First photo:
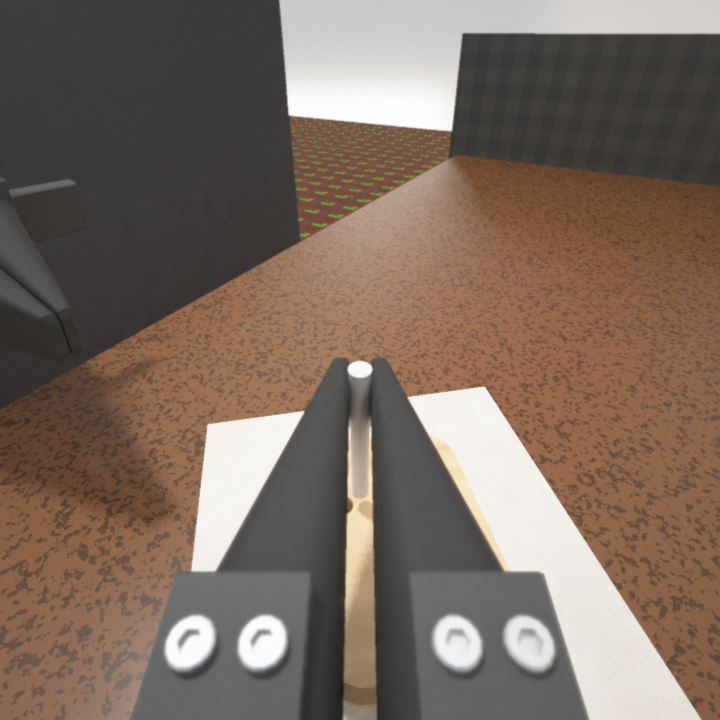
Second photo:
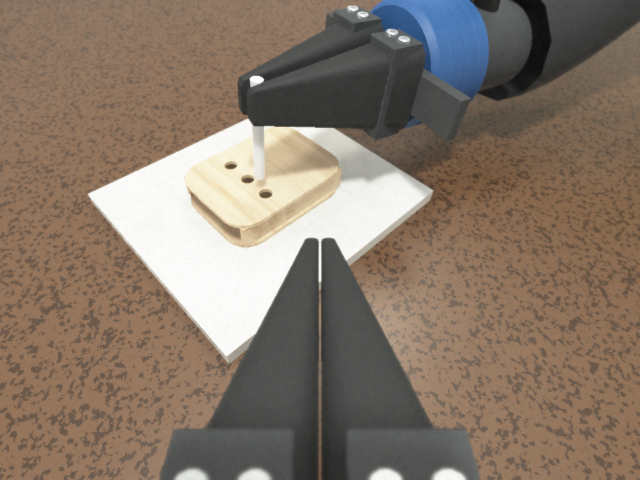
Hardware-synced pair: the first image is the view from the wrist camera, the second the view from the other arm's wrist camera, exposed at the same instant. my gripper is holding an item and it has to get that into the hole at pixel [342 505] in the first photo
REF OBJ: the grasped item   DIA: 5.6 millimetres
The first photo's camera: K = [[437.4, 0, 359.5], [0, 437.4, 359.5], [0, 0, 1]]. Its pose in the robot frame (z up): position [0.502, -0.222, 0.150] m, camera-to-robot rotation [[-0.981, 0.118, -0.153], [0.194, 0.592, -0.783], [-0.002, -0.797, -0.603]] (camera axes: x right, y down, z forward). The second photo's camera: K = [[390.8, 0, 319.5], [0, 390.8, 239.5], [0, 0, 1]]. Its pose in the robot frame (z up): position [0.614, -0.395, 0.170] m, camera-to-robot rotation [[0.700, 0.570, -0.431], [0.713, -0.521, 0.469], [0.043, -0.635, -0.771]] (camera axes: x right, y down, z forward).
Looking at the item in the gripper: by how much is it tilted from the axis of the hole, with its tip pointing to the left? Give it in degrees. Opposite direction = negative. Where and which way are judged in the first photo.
0
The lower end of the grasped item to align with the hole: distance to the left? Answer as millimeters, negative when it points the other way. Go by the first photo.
5.8
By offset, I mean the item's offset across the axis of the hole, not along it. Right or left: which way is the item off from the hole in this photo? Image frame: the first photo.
It's off to the right.
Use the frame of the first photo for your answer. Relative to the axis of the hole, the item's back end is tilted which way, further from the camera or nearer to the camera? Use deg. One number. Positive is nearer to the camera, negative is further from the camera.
4
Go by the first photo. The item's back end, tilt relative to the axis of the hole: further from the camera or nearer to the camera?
nearer
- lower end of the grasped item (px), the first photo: (359, 491)
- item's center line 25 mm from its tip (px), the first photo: (359, 441)
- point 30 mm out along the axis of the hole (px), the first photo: (339, 442)
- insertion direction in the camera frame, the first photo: [0.00, 0.80, 0.60]
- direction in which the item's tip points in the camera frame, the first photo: [0.00, 0.76, 0.65]
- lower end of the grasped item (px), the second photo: (259, 176)
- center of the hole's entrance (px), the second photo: (265, 193)
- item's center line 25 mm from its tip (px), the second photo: (258, 135)
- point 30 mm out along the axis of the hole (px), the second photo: (261, 146)
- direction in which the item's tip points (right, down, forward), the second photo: [-0.09, 0.66, 0.75]
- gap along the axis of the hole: 7.5 mm
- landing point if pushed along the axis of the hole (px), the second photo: (260, 187)
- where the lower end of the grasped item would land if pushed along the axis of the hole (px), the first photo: (360, 505)
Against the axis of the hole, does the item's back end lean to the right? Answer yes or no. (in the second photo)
yes
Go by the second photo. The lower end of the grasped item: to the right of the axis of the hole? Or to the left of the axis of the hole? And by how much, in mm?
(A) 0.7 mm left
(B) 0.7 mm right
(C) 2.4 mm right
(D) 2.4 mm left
D
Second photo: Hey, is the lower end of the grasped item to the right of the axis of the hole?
no
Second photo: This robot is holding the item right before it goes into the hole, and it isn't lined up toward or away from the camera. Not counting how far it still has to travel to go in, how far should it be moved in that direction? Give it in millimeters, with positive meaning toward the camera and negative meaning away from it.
+5.3 mm
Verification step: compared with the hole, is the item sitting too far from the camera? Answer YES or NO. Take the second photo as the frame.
YES
